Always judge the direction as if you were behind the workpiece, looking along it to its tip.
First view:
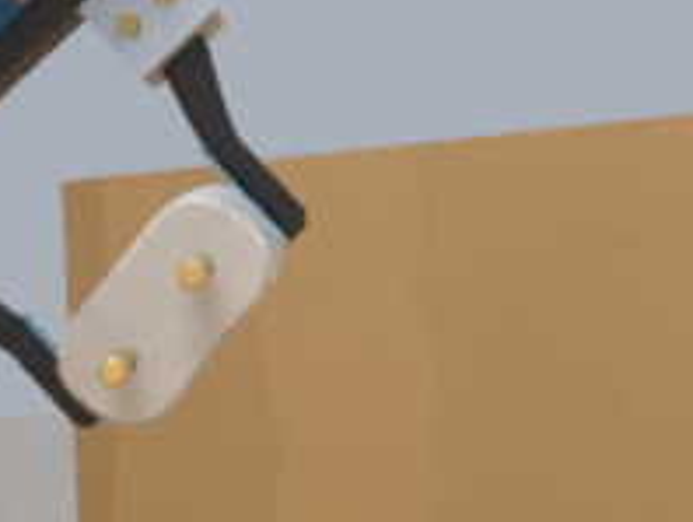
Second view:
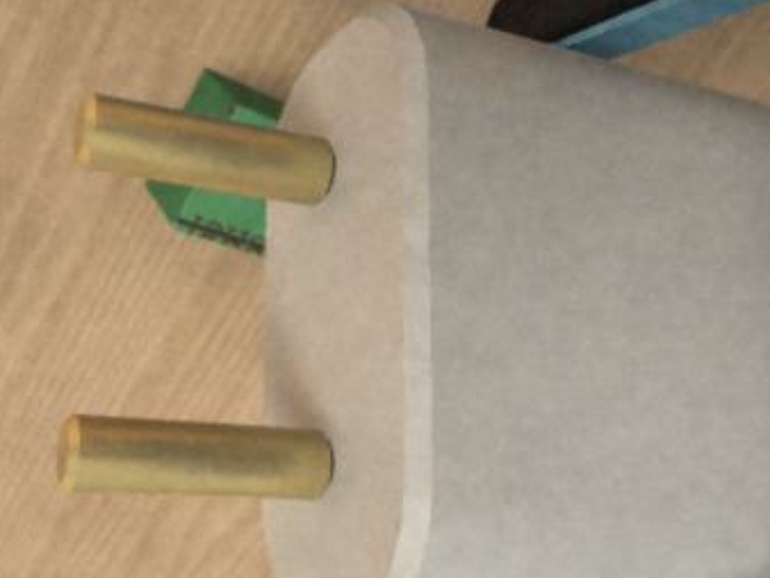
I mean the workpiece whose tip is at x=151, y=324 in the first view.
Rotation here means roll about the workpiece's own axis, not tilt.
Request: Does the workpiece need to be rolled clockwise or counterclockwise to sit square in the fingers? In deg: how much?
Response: counterclockwise, 8 degrees
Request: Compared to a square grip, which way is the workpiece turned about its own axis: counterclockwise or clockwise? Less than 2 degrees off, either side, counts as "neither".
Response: clockwise
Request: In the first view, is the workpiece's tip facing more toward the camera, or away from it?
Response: toward
